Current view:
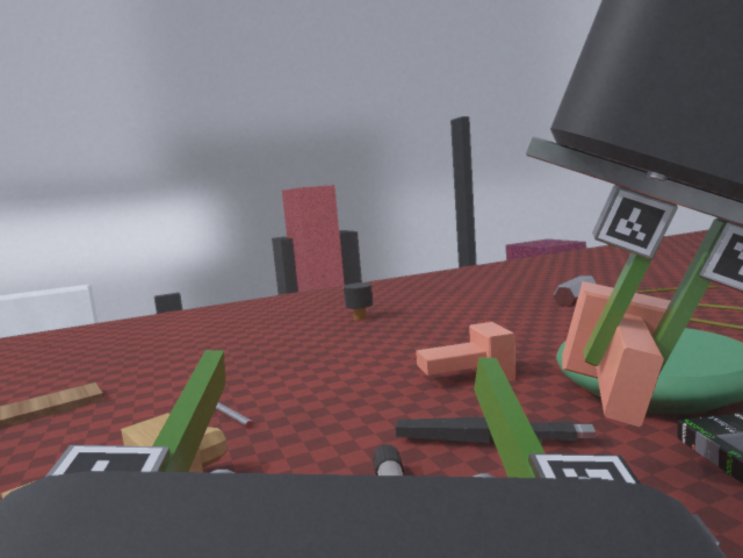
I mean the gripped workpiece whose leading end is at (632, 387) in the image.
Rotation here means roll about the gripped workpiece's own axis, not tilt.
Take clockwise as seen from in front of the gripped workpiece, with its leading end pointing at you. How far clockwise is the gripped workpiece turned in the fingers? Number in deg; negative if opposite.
-9
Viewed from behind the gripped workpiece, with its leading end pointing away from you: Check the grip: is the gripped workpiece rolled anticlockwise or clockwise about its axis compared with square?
Clockwise
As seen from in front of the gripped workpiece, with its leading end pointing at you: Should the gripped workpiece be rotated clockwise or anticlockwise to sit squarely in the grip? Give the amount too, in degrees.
Clockwise, 9°
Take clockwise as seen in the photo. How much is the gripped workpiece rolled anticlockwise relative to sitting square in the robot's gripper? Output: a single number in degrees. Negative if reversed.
9
